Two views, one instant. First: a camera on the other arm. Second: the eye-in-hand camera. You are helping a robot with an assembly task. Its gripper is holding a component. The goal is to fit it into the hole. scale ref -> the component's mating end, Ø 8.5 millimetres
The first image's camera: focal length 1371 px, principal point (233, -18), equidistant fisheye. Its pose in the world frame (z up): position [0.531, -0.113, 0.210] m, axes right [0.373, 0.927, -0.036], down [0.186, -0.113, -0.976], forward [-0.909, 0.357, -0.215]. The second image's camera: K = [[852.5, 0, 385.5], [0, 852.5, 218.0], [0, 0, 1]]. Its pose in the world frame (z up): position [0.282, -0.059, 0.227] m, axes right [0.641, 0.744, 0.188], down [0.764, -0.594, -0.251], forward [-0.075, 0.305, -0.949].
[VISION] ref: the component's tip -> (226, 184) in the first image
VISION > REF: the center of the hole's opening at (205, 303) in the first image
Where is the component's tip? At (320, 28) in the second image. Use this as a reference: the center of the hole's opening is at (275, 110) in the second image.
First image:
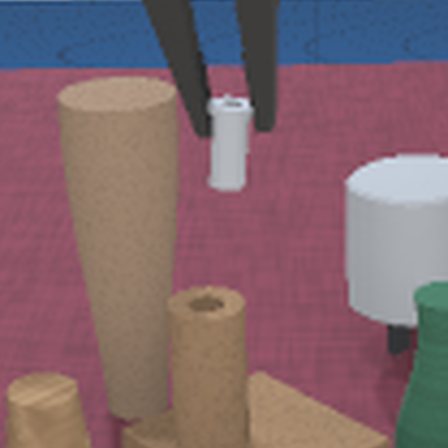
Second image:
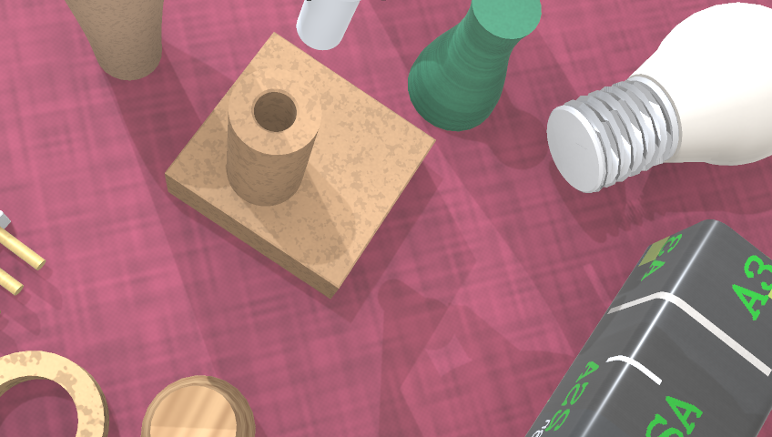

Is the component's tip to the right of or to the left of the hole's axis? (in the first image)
Right

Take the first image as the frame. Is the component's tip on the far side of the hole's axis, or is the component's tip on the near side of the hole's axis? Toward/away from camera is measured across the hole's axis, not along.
Far side

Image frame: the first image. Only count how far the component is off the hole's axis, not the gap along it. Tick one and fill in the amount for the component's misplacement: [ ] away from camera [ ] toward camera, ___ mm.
Away from camera, 1 mm

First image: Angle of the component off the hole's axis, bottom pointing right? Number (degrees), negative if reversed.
-5.8

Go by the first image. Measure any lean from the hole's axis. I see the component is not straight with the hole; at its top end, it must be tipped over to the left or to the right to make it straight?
It must be tipped to the left.
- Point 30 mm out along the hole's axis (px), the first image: (200, 194)
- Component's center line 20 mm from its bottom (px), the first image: (232, 107)
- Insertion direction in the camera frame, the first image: [0.04, 0.98, 0.21]
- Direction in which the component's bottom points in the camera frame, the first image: [-0.06, 0.98, 0.20]
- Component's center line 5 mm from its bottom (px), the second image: (326, 14)
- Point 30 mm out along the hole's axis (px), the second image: (286, 48)
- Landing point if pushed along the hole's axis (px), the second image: (302, 97)
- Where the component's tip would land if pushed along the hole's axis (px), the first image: (231, 300)
